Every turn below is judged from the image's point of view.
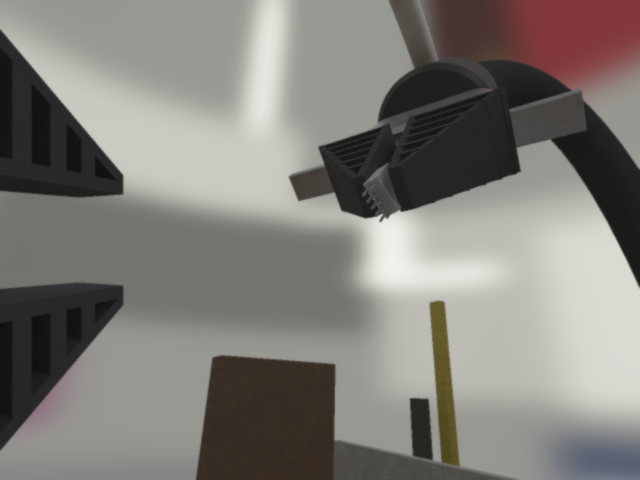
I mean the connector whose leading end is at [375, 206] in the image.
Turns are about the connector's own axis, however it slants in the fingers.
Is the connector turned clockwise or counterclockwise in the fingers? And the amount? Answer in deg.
counterclockwise, 16 deg
